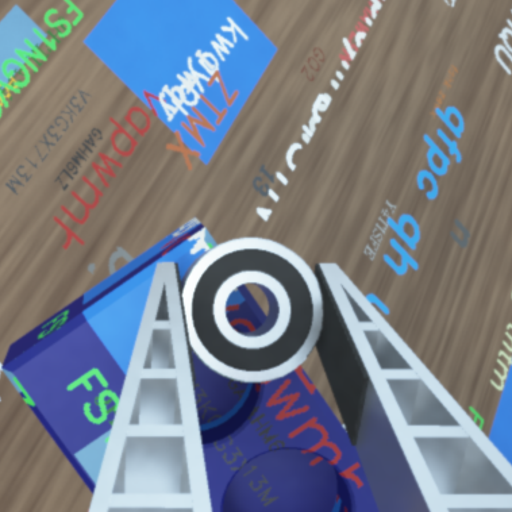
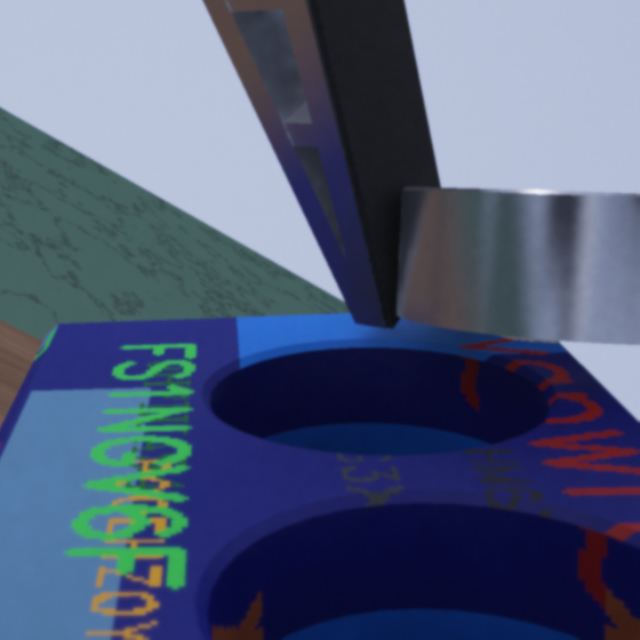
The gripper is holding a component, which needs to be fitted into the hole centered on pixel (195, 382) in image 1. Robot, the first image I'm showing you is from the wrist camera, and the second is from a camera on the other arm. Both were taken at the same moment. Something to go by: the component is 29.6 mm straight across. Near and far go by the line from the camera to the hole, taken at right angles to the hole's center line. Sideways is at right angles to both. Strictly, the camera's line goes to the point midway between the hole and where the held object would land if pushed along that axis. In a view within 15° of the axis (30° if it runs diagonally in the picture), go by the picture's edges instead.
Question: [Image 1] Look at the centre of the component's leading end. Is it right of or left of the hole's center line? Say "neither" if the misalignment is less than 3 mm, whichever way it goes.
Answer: Right
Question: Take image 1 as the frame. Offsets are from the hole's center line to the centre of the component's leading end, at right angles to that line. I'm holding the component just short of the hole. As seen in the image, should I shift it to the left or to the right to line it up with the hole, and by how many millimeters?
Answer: To the left, 17.2 mm
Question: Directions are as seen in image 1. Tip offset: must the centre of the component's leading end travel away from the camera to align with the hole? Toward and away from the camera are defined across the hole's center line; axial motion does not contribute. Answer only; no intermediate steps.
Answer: Yes
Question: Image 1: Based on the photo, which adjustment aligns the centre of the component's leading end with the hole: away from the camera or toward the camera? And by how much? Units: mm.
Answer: Away, 11.1 mm
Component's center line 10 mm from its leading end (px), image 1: (250, 309)
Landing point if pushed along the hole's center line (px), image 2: (553, 352)
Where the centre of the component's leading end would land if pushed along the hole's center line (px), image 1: (240, 304)
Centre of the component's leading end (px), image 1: (243, 307)
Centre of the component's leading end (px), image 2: (554, 324)
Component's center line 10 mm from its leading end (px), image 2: (559, 220)
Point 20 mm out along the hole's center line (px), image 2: (368, 172)
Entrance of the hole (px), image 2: (373, 388)
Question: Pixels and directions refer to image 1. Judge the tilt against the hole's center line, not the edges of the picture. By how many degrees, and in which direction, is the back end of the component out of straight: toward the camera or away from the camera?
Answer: 10°, toward the camera
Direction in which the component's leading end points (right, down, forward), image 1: [0.01, 0.10, 1.00]
